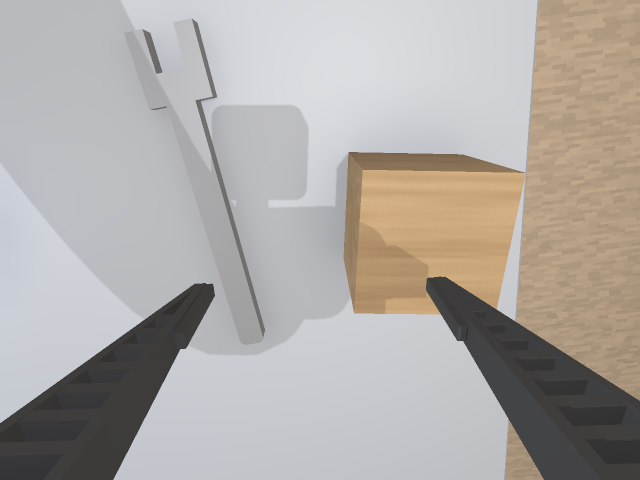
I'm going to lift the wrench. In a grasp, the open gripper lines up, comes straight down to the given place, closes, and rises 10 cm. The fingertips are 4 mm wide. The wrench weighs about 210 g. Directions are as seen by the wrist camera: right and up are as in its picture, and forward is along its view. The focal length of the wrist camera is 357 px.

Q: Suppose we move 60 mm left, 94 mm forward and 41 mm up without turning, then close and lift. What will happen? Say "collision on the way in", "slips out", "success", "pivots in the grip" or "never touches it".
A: success

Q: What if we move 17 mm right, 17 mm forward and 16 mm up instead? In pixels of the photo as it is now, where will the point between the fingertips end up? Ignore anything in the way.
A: [370, 231]

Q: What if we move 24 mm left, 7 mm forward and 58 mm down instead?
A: [239, 474]
